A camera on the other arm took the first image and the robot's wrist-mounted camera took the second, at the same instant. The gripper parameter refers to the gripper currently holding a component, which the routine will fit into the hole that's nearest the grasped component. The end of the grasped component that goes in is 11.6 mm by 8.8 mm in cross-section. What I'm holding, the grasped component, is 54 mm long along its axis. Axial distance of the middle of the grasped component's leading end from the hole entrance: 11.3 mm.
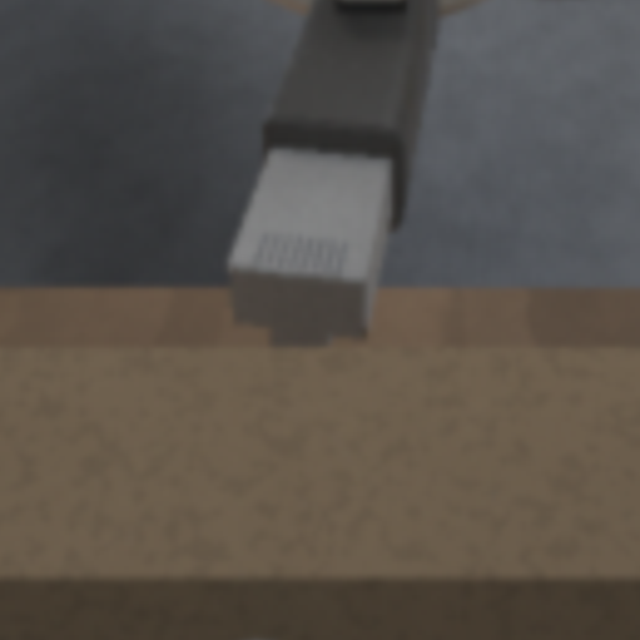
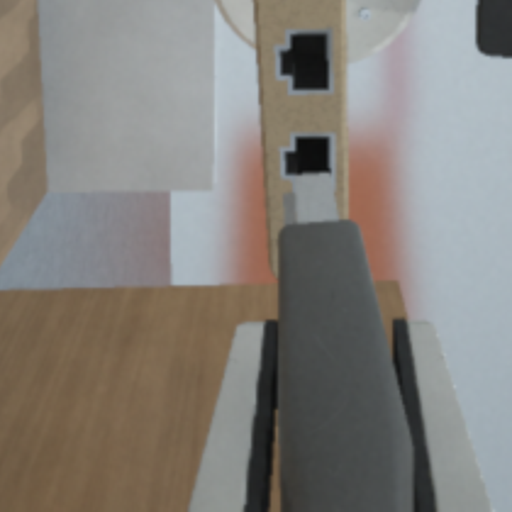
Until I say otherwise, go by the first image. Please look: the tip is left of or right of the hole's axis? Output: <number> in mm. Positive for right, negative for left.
+0.1
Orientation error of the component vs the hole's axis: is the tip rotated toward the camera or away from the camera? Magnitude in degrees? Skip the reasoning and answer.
away, 6 degrees
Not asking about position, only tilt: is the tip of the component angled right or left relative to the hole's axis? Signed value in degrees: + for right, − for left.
-8
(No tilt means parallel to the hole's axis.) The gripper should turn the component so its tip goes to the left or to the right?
So the tip goes to the right.
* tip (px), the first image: (296, 304)
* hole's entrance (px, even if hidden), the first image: (284, 418)
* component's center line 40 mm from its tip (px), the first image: (373, 32)
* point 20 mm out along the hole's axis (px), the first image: (303, 236)
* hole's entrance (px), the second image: (313, 162)
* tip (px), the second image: (313, 203)
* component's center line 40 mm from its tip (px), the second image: (338, 418)
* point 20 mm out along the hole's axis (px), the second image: (310, 241)
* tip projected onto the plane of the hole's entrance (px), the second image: (314, 162)
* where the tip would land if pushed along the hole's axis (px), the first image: (285, 416)
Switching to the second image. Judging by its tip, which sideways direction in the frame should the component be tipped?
Right
